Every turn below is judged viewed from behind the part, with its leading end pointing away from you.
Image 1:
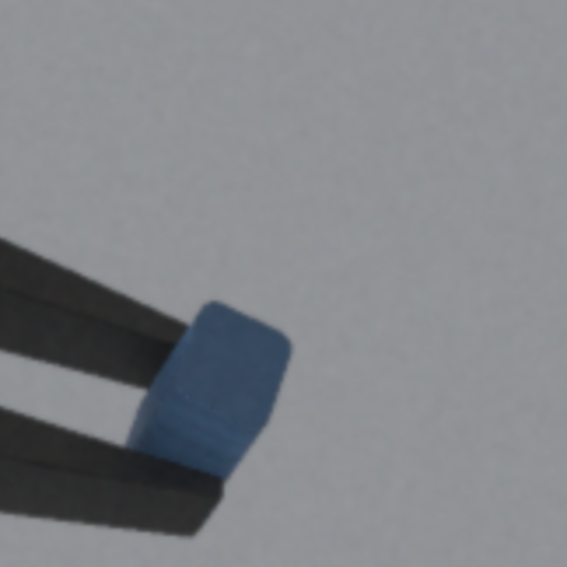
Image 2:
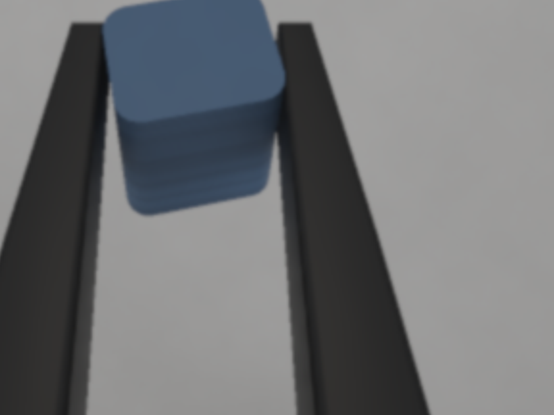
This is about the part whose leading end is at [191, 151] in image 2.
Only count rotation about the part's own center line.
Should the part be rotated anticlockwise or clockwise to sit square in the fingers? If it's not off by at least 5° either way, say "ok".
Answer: Clockwise
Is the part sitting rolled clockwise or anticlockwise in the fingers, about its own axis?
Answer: Anticlockwise
